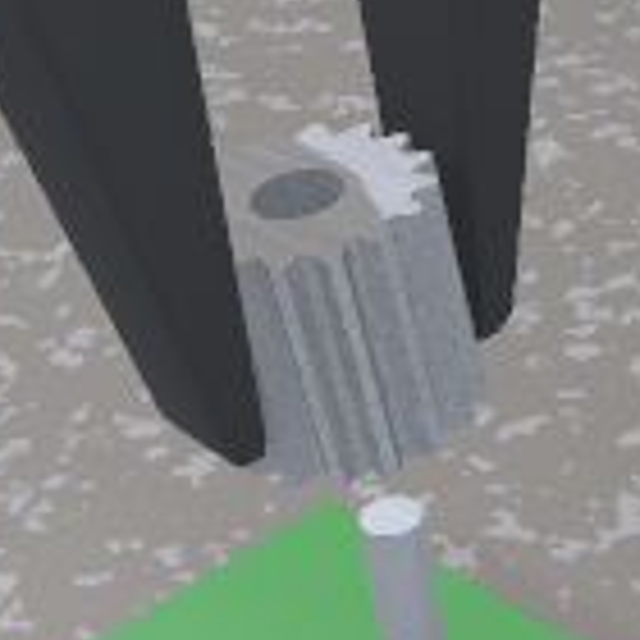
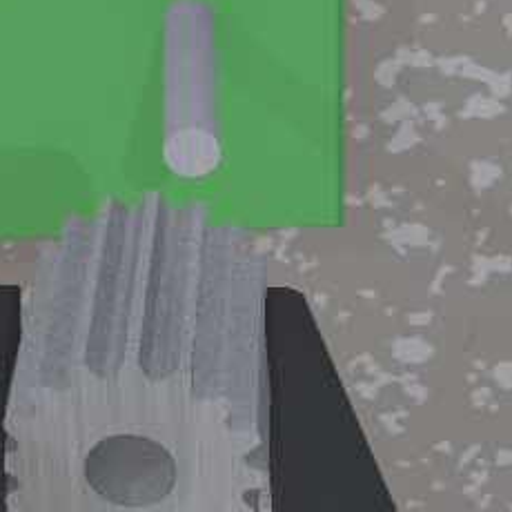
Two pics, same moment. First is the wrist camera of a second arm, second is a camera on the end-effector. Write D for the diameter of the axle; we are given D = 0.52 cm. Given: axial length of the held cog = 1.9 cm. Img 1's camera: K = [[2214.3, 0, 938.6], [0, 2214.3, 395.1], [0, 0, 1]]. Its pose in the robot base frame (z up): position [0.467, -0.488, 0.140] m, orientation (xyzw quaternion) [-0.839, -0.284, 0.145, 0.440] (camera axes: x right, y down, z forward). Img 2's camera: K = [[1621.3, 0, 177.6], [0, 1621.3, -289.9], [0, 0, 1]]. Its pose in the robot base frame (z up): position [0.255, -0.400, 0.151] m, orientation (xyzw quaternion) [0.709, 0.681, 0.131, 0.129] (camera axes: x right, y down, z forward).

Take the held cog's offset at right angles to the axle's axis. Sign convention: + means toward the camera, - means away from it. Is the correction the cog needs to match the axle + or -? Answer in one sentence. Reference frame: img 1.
The correction is -.
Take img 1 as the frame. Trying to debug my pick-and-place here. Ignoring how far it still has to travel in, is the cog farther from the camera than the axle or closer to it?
Closer
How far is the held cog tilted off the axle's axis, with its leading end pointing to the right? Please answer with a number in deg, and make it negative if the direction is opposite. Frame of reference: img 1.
+5
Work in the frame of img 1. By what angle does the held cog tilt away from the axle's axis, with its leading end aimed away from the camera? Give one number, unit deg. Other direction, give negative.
+1
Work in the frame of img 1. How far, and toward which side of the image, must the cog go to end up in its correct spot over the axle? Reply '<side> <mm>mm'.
right 1mm
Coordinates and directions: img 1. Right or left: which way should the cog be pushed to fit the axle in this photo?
It should be pushed to the right.
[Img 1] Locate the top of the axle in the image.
(391, 515)
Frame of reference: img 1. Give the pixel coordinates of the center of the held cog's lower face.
(357, 407)
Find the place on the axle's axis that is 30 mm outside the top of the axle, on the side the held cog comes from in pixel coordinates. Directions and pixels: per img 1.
(337, 195)
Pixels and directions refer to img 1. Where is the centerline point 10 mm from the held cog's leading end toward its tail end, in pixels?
(327, 300)
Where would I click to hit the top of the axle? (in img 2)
(192, 152)
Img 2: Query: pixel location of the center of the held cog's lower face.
(152, 290)
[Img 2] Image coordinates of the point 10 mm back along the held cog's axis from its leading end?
(141, 378)
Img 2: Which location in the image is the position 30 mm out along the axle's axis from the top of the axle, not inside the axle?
(199, 405)
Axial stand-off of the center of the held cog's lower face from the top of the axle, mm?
14 mm
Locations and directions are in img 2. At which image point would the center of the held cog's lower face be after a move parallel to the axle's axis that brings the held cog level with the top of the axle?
(153, 182)
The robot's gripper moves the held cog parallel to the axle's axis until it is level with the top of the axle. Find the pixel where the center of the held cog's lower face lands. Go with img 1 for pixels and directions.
(382, 552)
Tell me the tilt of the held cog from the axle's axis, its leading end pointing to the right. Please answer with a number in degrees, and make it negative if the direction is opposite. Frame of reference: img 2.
+5
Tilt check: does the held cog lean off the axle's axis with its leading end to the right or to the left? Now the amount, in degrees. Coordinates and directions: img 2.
5° right
